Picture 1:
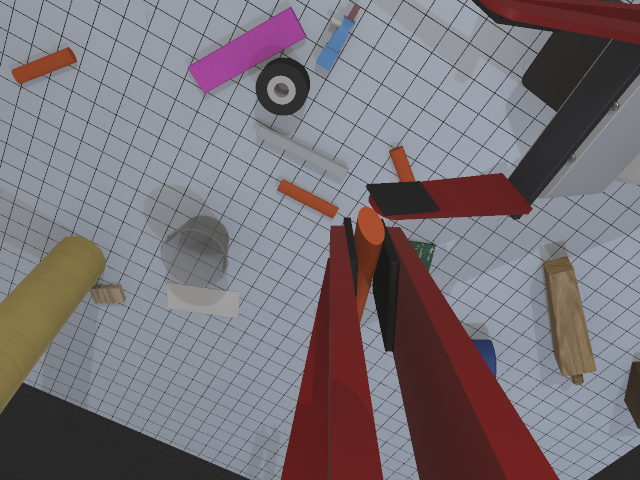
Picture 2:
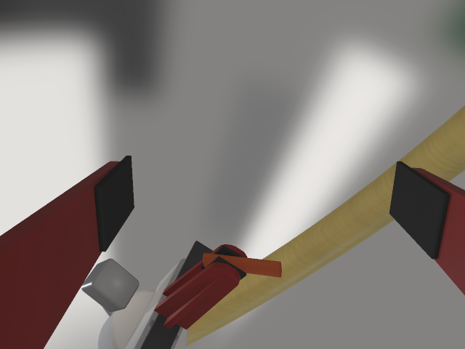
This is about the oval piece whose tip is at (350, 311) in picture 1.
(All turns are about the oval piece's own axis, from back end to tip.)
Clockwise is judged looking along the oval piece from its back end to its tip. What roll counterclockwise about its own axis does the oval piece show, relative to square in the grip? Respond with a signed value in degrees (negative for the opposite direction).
15.6
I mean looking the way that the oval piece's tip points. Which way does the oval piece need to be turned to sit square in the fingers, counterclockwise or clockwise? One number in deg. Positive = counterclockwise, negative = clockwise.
-15.6
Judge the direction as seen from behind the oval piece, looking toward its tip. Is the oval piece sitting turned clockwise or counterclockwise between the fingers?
Counterclockwise
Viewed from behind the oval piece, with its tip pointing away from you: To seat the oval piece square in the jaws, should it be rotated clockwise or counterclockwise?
Clockwise
